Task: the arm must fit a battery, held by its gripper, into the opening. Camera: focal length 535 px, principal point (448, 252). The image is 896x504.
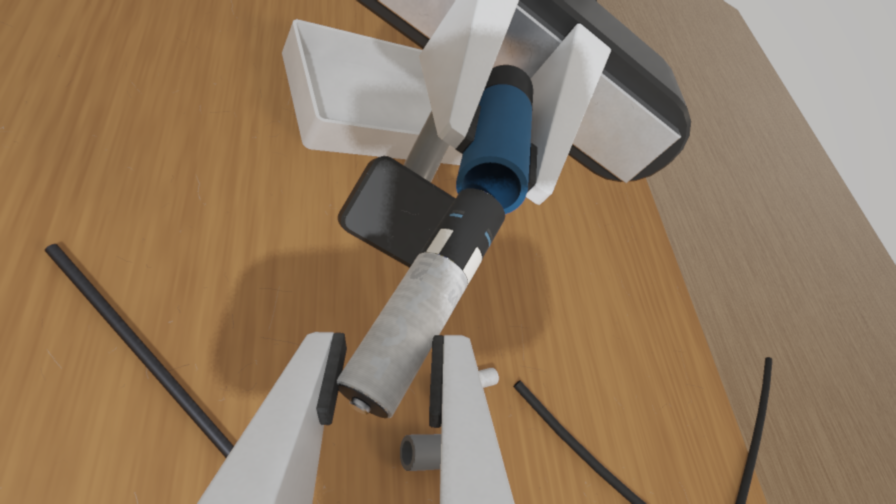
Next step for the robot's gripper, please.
Swing the battery's back end 18.4° to the right and 15.6° toward the viewer, pivoting on its tip. Shift the battery 1.3 mm to the right and 3.5 mm toward the viewer. Then push it straight in.
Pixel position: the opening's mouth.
(491, 187)
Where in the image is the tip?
(481, 206)
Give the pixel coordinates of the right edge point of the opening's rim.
(520, 191)
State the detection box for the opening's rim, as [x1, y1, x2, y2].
[462, 162, 521, 210]
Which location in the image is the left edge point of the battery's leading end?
(459, 196)
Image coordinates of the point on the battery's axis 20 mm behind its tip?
(433, 284)
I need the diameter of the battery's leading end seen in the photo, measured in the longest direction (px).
51
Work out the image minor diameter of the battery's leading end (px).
29
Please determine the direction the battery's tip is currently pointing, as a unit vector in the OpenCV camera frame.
[0.46, -0.74, 0.49]
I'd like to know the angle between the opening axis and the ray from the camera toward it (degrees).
34.8
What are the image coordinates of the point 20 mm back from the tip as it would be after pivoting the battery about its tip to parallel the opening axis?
(470, 276)
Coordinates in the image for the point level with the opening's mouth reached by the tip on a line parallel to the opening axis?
(482, 200)
